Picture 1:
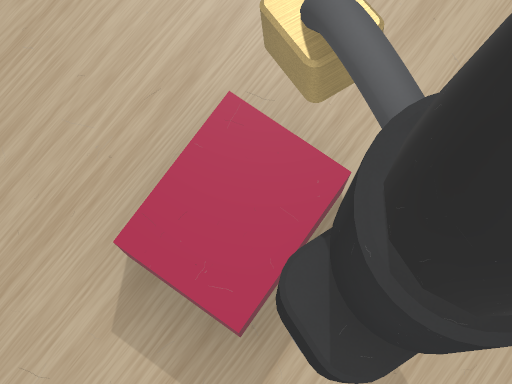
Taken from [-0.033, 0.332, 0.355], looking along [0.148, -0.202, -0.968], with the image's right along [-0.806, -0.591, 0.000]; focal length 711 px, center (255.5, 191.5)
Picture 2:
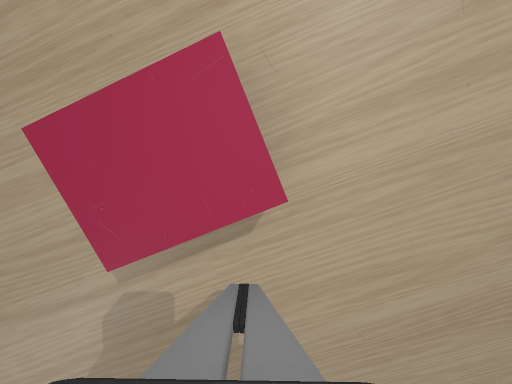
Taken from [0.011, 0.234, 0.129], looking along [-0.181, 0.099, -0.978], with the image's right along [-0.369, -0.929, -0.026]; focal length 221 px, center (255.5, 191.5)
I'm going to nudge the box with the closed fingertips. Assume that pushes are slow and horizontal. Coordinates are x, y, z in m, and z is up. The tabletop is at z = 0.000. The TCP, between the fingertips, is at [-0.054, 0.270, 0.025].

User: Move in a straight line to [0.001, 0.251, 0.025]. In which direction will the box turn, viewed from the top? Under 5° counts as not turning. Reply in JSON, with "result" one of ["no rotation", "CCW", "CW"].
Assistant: {"result": "CCW"}

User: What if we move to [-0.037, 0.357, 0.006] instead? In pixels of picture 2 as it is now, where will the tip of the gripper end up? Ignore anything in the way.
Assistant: [111, 289]

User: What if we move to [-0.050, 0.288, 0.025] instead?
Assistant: [210, 291]

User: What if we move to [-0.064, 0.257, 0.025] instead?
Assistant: [272, 295]
